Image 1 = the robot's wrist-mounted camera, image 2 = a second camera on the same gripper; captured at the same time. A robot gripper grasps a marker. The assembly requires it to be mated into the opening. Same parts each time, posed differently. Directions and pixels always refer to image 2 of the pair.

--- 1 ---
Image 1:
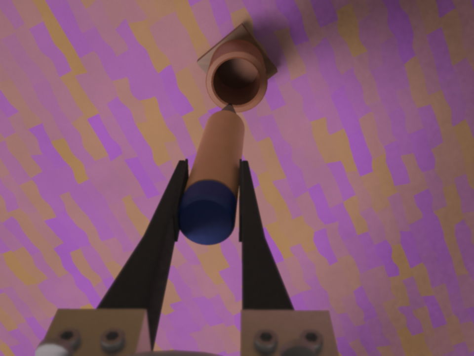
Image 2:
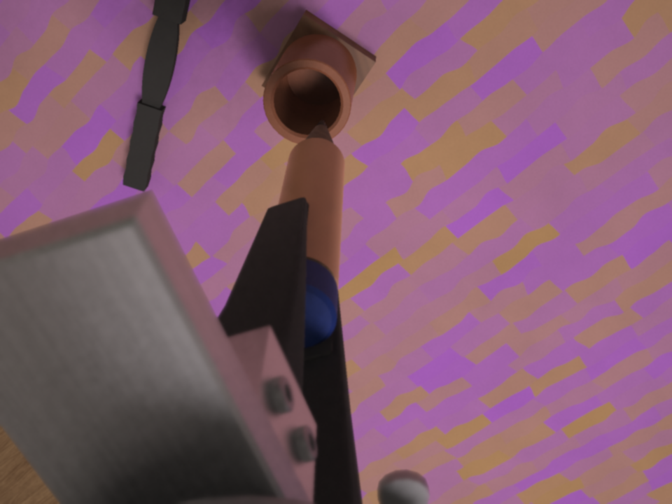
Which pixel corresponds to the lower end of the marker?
(322, 122)

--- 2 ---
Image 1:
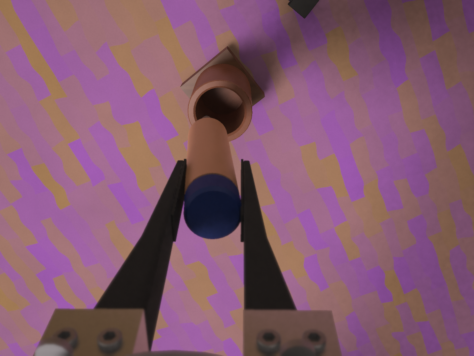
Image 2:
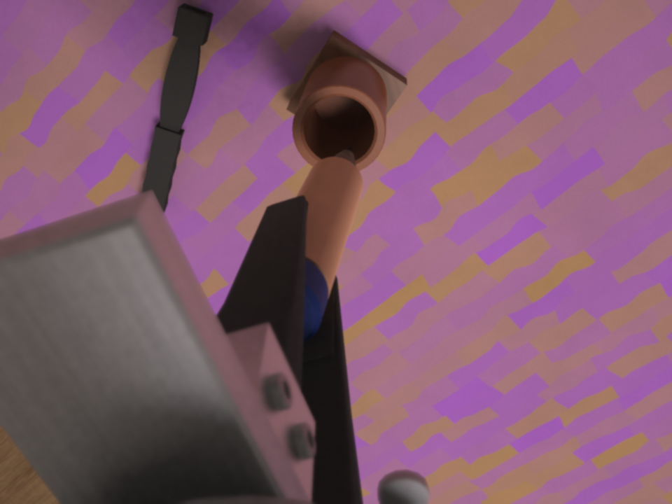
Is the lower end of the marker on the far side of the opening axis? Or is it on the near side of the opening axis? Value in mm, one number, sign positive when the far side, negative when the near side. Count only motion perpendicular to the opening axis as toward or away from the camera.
5.0
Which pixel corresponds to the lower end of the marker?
(349, 149)

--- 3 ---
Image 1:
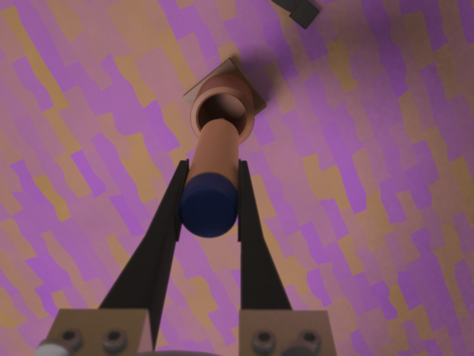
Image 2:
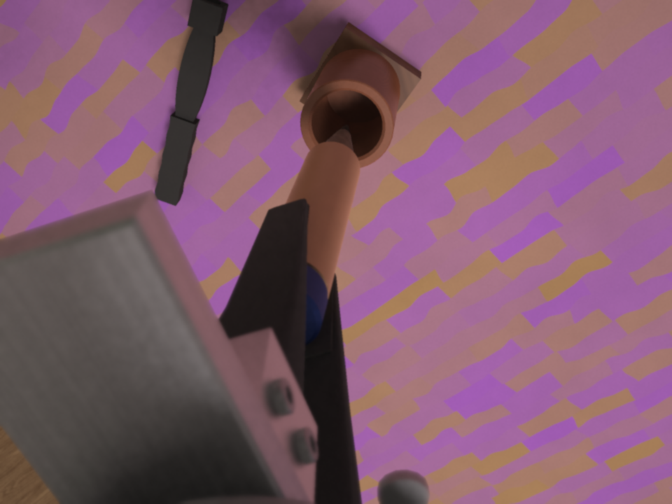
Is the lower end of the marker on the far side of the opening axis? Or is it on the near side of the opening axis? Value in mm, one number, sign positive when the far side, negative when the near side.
0.0
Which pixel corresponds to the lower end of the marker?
(346, 127)
